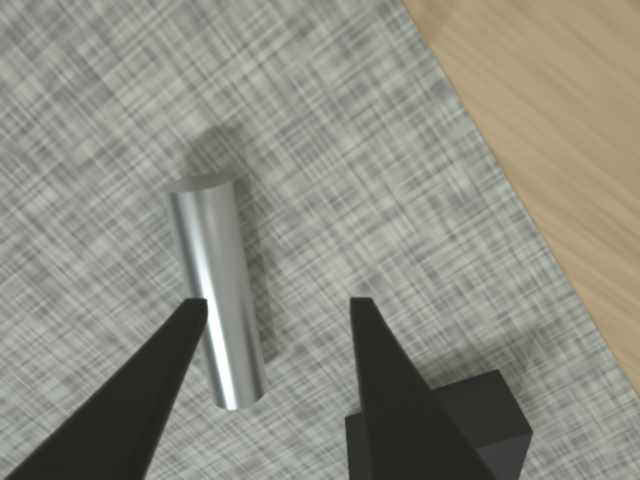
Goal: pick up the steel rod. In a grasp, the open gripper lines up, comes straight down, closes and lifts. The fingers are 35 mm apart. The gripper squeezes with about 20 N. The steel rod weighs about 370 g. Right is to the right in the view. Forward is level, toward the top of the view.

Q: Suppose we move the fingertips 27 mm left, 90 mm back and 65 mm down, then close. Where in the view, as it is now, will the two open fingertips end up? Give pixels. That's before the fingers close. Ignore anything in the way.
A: (197, 410) and (276, 409)

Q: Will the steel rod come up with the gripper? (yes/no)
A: no

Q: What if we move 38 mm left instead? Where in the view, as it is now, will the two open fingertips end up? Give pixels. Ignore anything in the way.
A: (57, 306) and (198, 305)

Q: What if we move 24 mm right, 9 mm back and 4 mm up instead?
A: (305, 346) and (446, 345)
